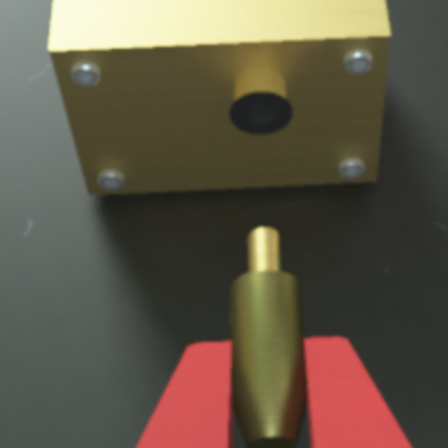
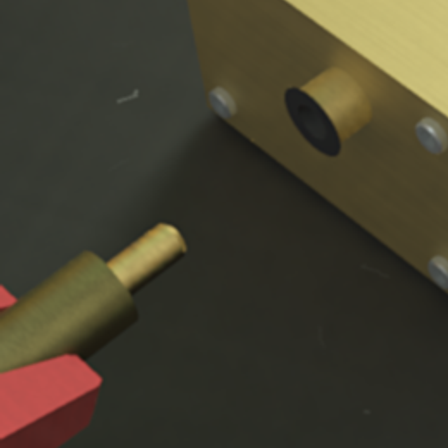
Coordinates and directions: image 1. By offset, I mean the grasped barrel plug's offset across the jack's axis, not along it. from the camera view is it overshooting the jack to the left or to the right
to the left
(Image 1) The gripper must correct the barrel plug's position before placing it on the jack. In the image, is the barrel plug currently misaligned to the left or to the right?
To the left
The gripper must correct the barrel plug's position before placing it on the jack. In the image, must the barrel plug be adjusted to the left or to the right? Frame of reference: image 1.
To the right
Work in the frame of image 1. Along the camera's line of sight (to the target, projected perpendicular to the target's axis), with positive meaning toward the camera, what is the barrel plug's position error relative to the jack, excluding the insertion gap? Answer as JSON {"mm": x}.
{"mm": -3.4}
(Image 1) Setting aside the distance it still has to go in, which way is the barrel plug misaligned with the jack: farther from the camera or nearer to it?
Farther
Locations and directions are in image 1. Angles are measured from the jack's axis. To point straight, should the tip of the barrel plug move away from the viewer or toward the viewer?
away
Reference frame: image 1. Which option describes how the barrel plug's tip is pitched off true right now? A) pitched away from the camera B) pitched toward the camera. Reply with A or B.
B
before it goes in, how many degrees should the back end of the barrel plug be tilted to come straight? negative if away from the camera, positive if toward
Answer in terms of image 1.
+2°
